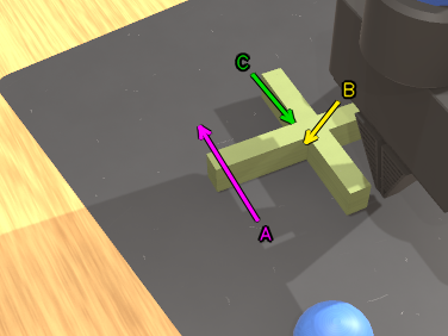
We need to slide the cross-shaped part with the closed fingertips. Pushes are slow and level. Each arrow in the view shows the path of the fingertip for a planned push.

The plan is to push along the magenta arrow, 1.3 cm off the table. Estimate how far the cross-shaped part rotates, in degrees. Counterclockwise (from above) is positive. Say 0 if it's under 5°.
-36
